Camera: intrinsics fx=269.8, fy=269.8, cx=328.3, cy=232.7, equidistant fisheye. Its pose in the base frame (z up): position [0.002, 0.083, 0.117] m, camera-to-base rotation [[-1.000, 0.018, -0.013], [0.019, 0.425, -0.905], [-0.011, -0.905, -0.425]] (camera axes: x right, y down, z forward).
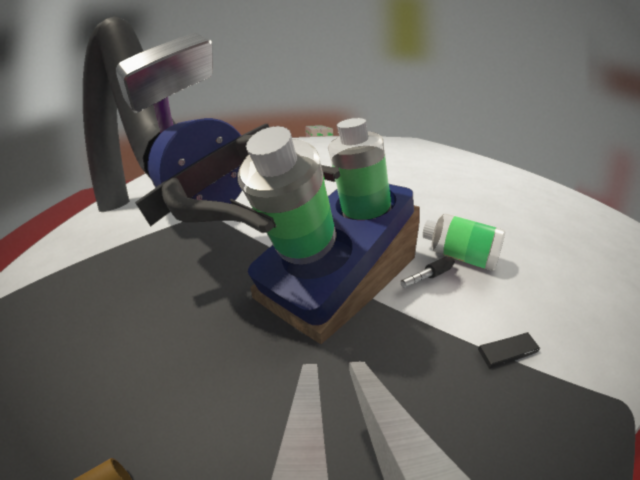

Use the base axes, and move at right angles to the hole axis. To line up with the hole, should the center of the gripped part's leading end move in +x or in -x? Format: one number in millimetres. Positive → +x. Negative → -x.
-3.9
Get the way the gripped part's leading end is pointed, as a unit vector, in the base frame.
[-0.14, -0.51, -0.85]
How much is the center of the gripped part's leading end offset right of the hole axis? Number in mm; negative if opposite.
-3.9
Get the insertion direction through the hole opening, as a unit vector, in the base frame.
[-0.21, -0.24, -0.95]
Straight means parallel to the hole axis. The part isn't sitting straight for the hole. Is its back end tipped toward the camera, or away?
Toward
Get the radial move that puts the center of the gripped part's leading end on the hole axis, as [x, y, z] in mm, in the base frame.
[-3.9, -0.2, 0.9]
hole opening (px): (316, 250)
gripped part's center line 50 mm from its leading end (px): (282, 178)
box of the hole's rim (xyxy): [281, 227, 352, 278]
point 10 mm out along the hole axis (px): (312, 238)
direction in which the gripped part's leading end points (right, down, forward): [0.14, 0.55, 0.82]
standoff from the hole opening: 11.7 mm
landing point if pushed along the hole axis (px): (310, 252)
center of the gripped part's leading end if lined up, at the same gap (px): (311, 236)
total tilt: 17 degrees
